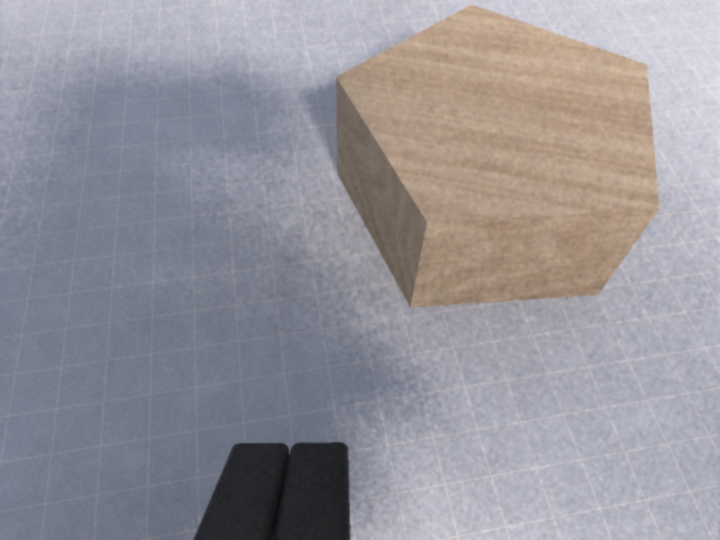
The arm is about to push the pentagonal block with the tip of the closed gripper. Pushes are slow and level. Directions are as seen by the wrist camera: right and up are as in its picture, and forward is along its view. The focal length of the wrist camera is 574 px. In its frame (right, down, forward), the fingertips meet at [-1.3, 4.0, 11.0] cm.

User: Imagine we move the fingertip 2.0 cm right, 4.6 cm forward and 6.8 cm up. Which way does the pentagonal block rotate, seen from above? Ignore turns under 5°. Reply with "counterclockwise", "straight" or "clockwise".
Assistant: clockwise
